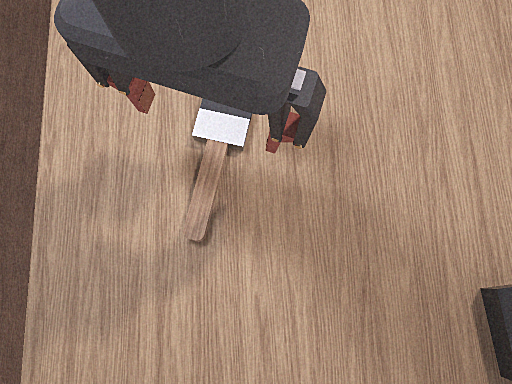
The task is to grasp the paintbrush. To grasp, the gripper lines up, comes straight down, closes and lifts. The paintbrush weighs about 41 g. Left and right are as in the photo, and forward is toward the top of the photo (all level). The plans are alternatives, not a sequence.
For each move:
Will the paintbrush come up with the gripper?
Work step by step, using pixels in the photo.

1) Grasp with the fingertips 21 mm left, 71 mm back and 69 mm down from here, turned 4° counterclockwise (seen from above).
Open fingertips: (140, 219) and (241, 244)
Their height above the table: 6 mm
Way in: clear.
The fingers overlap it by 6 mm from their tips.
Width at the pads: 17 mm
Once gripped, the pads press on it head-on.
Weight: about 41 g
Center of mass: (219, 137), 88 mm horizontally from the middle of where it's gripped
The pads can hold that.
Answer: Yes

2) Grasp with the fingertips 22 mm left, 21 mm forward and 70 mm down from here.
Open fingertips: (146, 115) and (240, 145)
Their height above the table: 6 mm
Way in: a finger hits the paintbrush at (238, 145).
Answer: No

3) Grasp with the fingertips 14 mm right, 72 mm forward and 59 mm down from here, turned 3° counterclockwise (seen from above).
Open fingertips: (186, 61) and (281, 85)
Their height above the table: 16 mm
Way in: clear.
Between the pads: nothing. They close 4 mm short of it.
Answer: No

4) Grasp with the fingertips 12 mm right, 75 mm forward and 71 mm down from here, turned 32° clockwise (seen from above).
Open fingertips: (202, 43) and (263, 110)
Their height above the table: 4 mm
Way in: clear.
The fingers overlap it by 8 mm from their tips.
They meet a corner or a slope.
That's too steep for friction to hold.
Answer: No

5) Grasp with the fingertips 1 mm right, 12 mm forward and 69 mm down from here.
Open fingertips: (172, 124) and (266, 154)
Their height above the table: 7 mm
Way in: clear.
The fingers overlap it by 6 mm from their tips.
Width at the pads: 46 mm
Once gripped, the pads press on it head-on.
Weight: about 41 g
Center of mass: (219, 137), 2 mm horizontally from the middle of where it's gripped
The pads can hold that.
Answer: Yes

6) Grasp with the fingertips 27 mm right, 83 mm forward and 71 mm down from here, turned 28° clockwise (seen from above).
Open fingertips: (215, 37) and (281, 100)
Their height above the table: 4 mm
Way in: clear.
The fingers overlap it by 8 mm from their tips.
They meet a corner or a slope.
That's too steep for friction to hold.
Answer: No
